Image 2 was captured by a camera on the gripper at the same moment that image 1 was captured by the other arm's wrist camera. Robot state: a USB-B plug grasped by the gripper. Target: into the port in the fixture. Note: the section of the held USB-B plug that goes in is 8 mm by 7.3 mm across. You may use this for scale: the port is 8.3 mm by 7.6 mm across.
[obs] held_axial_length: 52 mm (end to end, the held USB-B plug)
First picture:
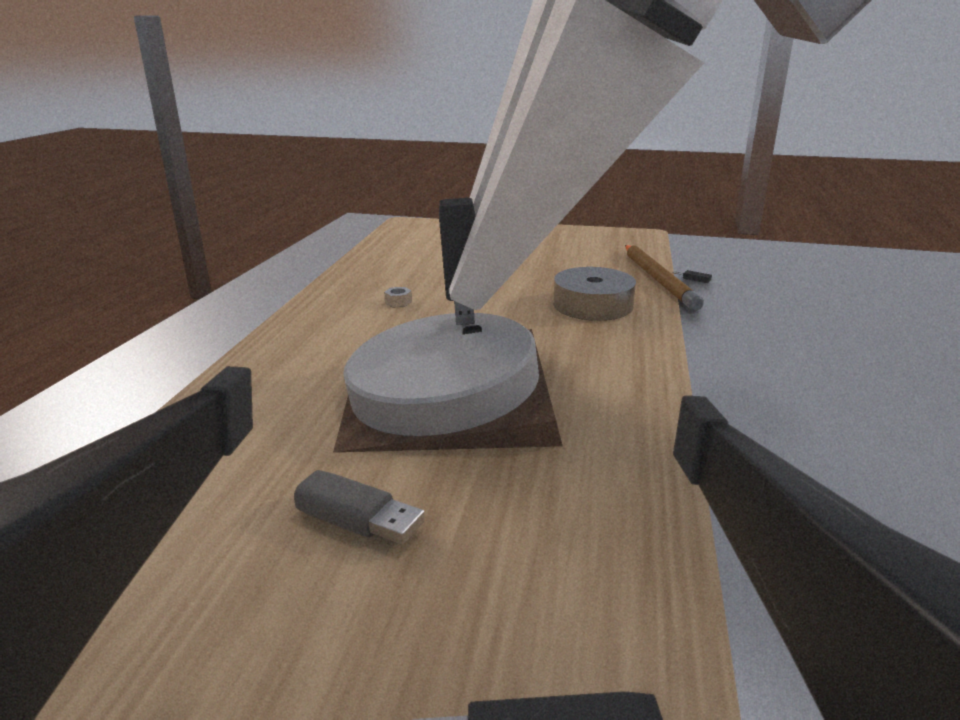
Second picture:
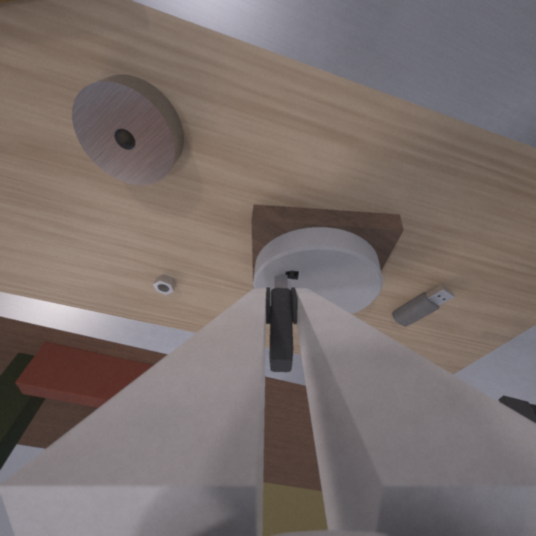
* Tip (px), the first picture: (465, 321)
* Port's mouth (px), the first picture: (472, 329)
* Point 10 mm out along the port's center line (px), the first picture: (468, 307)
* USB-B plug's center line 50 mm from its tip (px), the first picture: (456, 206)
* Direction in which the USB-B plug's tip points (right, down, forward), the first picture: [0.06, 0.87, 0.48]
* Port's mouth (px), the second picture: (292, 275)
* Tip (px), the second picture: (280, 279)
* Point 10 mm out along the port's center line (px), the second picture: (291, 289)
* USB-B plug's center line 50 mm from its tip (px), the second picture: (281, 362)
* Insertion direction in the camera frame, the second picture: [0.07, -0.78, 0.63]
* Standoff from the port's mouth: 2 mm
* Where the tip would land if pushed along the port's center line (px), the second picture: (280, 276)
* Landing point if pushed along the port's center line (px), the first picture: (465, 324)
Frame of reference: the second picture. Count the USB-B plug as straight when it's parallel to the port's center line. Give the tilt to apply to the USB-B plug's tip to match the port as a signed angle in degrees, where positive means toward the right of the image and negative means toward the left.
+3°
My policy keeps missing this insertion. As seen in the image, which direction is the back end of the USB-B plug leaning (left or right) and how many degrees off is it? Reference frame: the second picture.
Right, 3 degrees
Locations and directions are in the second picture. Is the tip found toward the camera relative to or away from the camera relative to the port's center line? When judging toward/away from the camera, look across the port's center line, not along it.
Away
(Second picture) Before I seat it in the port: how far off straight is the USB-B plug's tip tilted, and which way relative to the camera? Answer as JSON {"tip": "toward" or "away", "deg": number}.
{"tip": "away", "deg": 5}
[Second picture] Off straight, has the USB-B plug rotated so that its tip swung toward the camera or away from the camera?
Away from the camera
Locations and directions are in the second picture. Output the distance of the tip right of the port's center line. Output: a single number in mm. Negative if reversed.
-6
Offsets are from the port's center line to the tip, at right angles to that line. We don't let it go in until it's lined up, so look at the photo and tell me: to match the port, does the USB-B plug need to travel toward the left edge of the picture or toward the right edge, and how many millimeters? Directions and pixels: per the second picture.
Toward the right edge, 6 mm
